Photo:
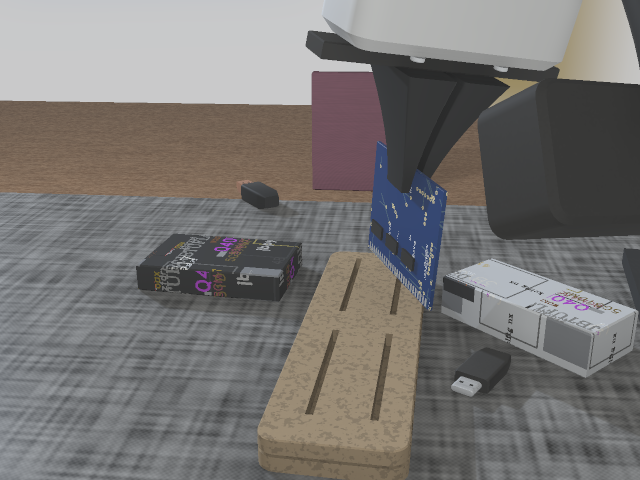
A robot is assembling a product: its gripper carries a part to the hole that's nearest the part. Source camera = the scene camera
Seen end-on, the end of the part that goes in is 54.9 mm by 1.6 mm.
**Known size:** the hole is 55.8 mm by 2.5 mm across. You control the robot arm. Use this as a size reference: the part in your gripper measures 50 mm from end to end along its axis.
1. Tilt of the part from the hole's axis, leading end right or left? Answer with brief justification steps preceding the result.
Leading end at (397, 276)
30 mm back along its center line: (404, 211)
If it were straight, that would be at (400, 207)
The difference has a component of 4.7 px right
At about 2.53 px/mm, that's 4.7 / 2.53 = 1.9 mm
Its top leans asin(1.9 / 30) = 4° that way, so its leading end points left
Answer: left

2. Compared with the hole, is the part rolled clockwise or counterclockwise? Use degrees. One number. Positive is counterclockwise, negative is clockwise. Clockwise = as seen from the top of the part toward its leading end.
31

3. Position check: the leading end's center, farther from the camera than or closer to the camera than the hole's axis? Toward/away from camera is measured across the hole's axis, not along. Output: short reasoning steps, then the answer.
Leading end at (397, 276), hole at (398, 285)
Gap along the axis ≈ 5.2 mm
Pushed straight in, it lands at (397, 288)
Its miss has a component of 2.8 px closer to the camera
Scale that way ≈ 0.97 px/mm
Offset = 2.8 / 0.97 = 2.9 mm
Answer: closer

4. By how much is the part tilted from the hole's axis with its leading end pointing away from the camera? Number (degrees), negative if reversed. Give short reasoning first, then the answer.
Leading end at (397, 276)
30 mm back along its center line: (404, 211)
If it were straight, that would be at (400, 207)
The difference has a component of 2.5 px closer to the camera
At about 0.78 px/mm, that's 2.5 / 0.78 = 3.2 mm
Its top leans asin(3.2 / 30) = 6° that way, so its leading end points farther from the camera
Answer: 6

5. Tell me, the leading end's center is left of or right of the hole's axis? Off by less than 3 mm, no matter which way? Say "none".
none

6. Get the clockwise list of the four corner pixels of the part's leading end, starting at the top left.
(368, 248), (372, 247), (431, 309), (427, 310)

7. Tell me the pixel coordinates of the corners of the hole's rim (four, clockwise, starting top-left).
(399, 260), (405, 261), (396, 314), (389, 314)

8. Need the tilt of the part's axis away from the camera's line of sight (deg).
61
